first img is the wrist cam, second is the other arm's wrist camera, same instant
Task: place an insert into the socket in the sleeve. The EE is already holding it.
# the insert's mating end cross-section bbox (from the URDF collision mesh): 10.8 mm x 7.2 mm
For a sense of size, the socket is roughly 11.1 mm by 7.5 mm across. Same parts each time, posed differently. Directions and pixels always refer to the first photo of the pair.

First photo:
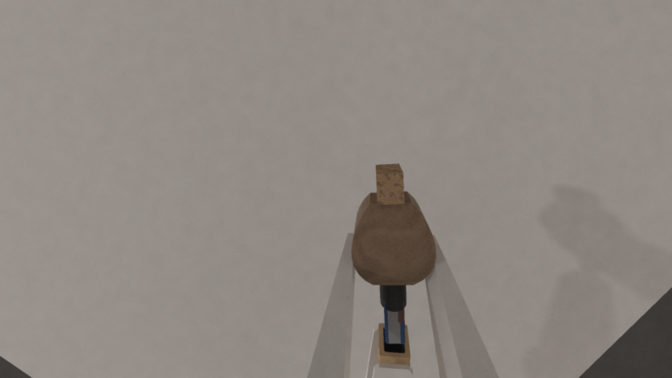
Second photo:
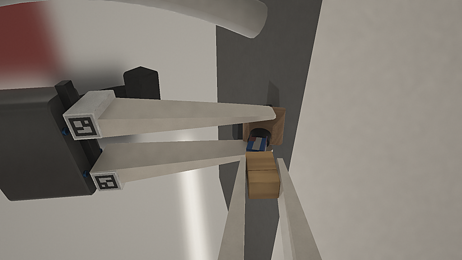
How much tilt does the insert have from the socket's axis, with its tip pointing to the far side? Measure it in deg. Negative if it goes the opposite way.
-14
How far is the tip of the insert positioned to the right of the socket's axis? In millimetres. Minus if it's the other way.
0.2
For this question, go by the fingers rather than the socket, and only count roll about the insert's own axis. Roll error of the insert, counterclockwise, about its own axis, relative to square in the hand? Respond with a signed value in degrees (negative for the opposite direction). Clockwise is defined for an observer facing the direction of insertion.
0
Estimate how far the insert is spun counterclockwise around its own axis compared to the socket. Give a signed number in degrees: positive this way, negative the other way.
0
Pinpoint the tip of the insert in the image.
(394, 334)
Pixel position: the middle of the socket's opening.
(393, 339)

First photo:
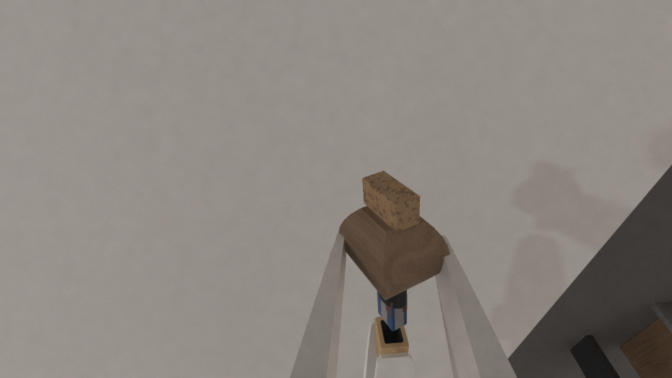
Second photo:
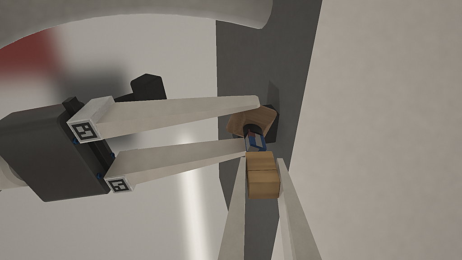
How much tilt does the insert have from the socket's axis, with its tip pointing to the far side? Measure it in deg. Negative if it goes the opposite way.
1
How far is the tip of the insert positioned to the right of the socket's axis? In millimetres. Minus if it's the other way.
0.1
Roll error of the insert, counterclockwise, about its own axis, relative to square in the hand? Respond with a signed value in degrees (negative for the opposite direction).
32
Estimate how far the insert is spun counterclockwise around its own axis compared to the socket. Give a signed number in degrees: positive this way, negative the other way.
23
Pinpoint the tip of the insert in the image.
(392, 318)
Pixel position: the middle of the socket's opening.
(391, 330)

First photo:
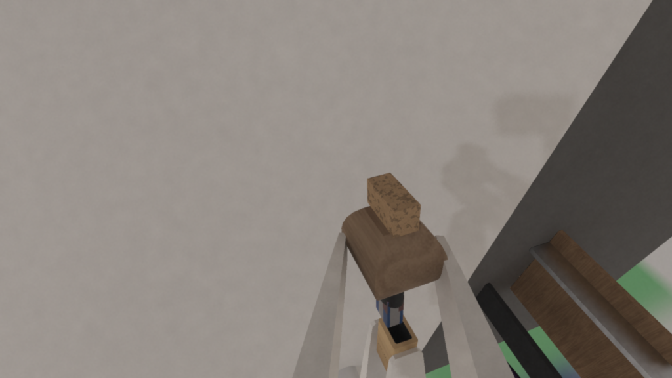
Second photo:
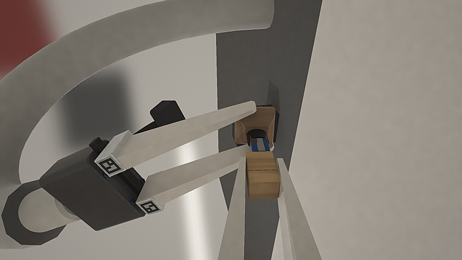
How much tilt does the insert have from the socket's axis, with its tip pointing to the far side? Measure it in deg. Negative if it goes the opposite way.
2
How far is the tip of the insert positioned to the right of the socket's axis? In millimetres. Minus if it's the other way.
-4.2
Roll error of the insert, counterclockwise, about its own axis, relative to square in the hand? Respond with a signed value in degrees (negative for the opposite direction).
24
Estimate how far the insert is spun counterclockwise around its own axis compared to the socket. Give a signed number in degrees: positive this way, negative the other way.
0
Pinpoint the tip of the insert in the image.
(389, 315)
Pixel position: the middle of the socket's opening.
(397, 329)

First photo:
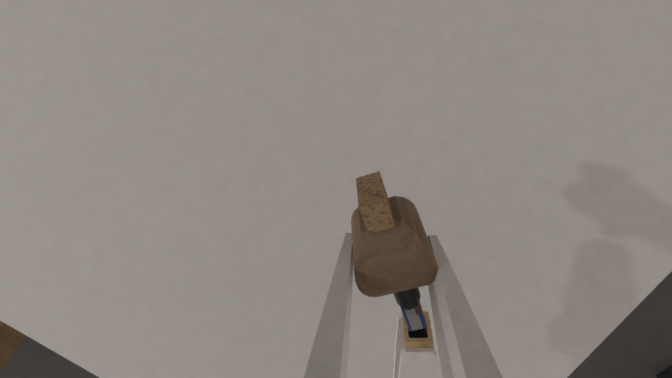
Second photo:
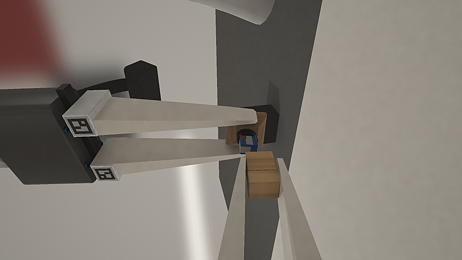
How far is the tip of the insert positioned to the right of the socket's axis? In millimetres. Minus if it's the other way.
-0.4
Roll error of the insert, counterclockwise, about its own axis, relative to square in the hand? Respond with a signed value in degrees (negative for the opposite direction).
5
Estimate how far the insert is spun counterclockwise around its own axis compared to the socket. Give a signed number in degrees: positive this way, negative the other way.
5
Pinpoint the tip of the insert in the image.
(415, 318)
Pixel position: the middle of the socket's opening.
(416, 326)

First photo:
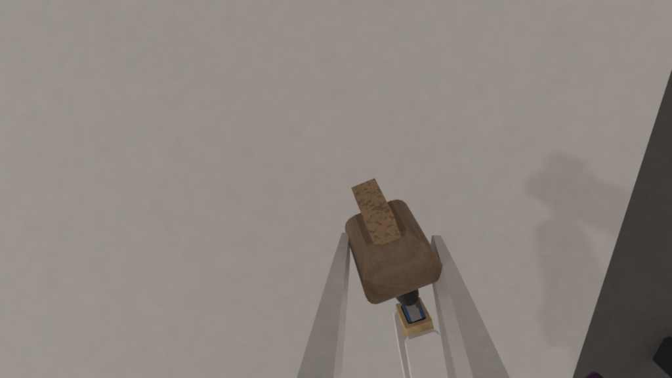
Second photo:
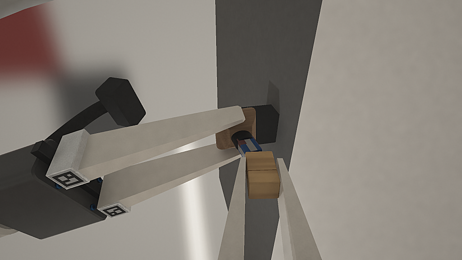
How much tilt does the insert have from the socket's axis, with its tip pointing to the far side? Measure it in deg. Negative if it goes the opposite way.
15
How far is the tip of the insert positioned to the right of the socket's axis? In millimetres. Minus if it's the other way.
0.3
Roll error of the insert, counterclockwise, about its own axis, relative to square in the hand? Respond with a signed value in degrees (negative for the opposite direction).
16
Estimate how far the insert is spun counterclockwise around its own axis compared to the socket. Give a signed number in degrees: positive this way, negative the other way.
-1
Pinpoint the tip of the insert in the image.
(412, 309)
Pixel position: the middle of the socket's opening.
(412, 312)
